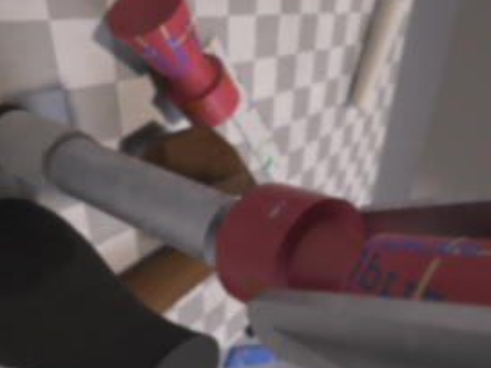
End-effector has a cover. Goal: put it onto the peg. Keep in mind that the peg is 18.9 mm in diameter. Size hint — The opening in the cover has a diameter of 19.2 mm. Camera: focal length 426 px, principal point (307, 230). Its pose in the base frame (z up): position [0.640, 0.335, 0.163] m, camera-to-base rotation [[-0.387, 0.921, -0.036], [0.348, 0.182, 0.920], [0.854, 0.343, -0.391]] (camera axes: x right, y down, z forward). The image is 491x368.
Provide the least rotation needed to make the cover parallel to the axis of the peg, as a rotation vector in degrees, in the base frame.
[-18, 1, 0]
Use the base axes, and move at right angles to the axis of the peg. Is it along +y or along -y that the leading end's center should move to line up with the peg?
+y
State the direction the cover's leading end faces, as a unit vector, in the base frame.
[0.03, 0.30, -0.95]
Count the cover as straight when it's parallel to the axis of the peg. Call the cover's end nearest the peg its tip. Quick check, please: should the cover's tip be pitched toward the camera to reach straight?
Yes
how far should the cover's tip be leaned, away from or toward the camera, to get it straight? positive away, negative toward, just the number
-17.6°
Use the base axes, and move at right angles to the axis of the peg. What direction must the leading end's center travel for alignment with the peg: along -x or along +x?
+x
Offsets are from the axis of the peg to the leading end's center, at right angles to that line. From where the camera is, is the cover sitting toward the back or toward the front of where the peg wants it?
front
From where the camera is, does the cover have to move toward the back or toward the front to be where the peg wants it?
back
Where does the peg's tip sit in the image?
(234, 236)
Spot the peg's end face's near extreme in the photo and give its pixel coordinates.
(219, 229)
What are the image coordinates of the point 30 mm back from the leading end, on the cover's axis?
(367, 284)
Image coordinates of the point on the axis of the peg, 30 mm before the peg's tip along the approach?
(334, 280)
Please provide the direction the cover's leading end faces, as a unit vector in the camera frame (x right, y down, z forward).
[-0.72, -0.25, 0.65]
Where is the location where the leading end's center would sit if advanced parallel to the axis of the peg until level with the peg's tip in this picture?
(227, 226)
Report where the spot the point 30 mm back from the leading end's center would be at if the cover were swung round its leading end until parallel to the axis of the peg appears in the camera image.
(381, 293)
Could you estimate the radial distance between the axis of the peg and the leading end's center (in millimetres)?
5.0 mm
